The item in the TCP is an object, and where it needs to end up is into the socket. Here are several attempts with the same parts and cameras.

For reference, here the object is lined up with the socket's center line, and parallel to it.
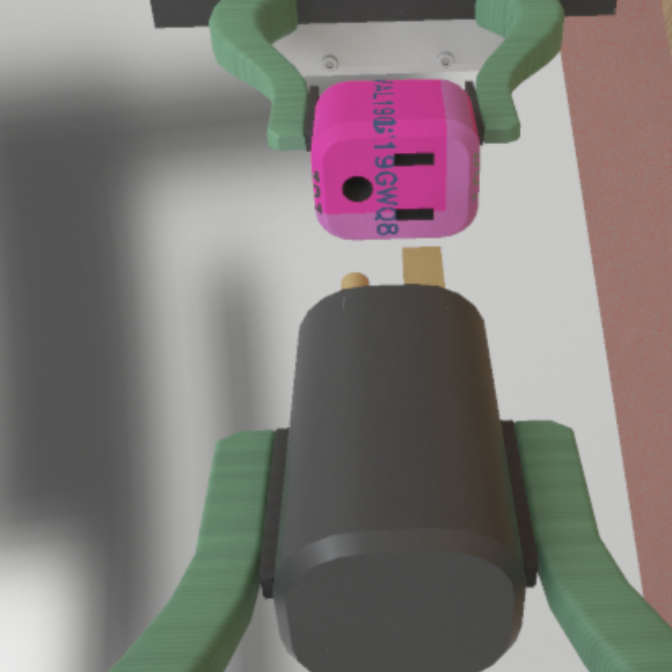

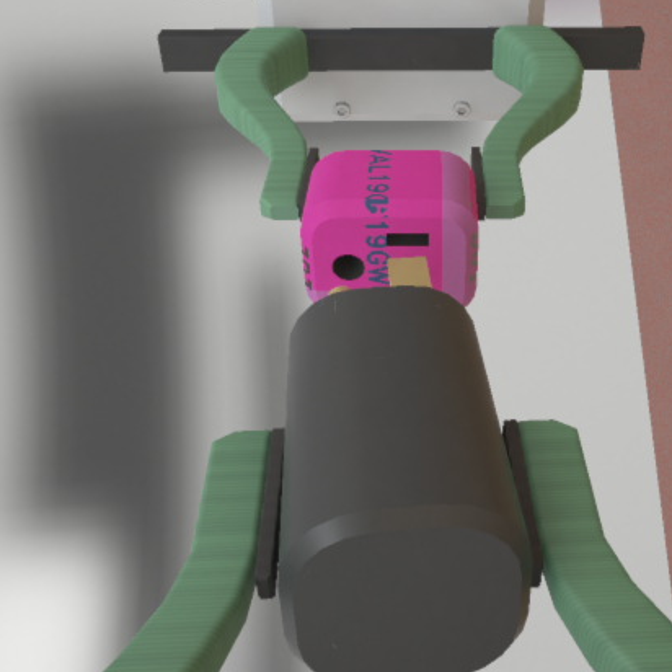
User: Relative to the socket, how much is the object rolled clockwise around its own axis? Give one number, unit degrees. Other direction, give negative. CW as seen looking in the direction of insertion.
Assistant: 0.0
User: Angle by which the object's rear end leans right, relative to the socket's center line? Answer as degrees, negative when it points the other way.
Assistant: 6.0
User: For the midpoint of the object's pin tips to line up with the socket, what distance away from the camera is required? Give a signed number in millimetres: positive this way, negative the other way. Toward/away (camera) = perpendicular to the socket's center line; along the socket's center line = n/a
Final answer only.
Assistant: 5
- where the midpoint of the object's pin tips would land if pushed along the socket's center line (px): (380, 246)

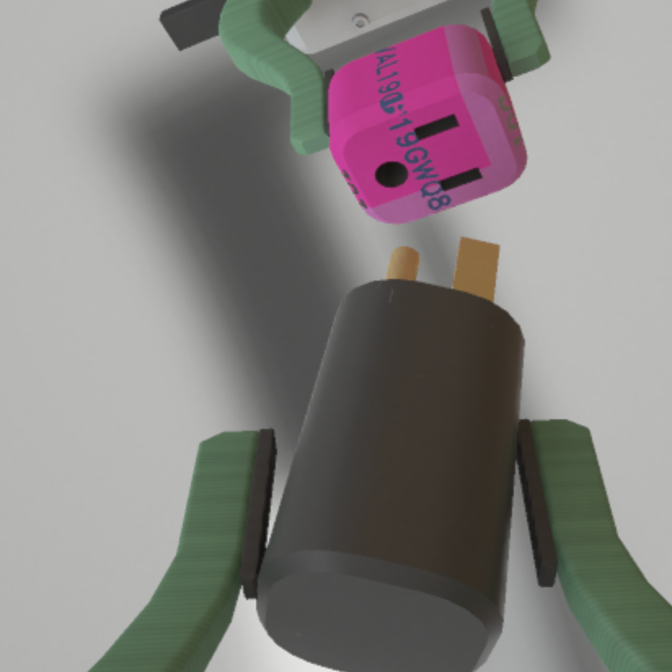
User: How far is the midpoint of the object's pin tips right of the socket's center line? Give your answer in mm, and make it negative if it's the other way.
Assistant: 1
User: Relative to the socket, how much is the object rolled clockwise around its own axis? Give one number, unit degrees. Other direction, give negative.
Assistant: 30.3
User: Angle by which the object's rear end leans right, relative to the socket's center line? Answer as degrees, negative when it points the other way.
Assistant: -13.6
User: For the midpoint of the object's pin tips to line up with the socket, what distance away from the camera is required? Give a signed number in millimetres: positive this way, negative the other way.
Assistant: -5
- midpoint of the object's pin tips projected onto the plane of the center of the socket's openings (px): (429, 182)

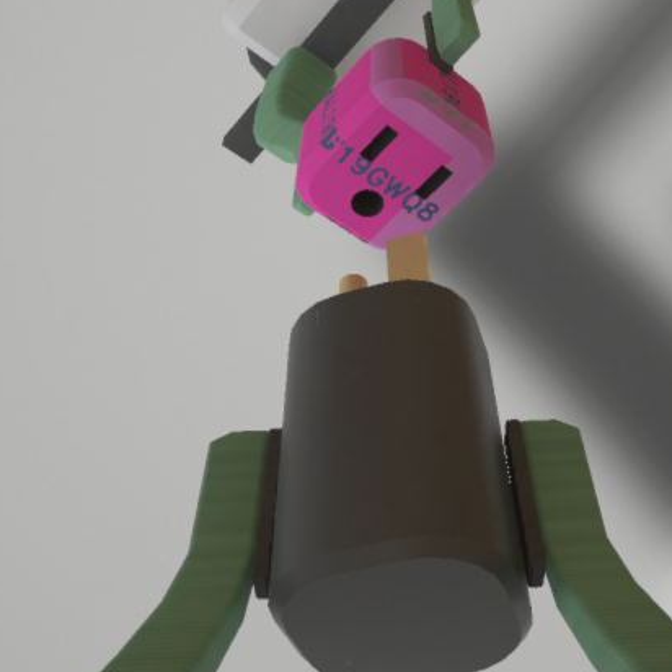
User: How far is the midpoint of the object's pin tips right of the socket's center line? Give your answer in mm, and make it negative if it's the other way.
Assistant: -1
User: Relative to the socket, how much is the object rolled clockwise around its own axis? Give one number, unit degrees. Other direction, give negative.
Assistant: 33.0
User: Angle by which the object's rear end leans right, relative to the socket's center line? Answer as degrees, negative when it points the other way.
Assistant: 0.9
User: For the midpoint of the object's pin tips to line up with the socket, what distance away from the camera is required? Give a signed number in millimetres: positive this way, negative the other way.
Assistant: -6
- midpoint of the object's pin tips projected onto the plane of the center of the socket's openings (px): (385, 210)

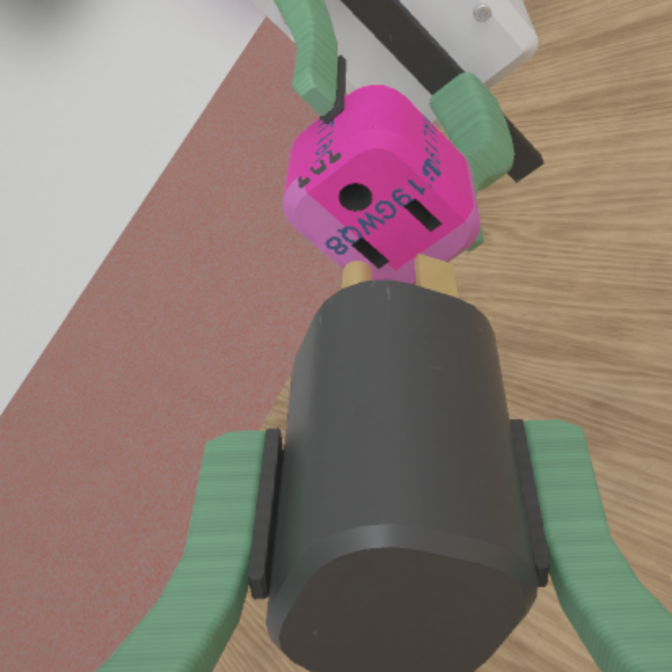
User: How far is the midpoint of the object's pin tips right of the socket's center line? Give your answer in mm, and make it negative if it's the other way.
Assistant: 2
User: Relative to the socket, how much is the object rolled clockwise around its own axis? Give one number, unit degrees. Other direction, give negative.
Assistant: -26.7
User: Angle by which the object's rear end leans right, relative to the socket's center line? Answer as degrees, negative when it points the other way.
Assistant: 0.0
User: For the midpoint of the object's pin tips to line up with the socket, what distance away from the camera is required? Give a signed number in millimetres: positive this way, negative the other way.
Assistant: -2
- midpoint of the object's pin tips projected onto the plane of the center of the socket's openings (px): (389, 227)
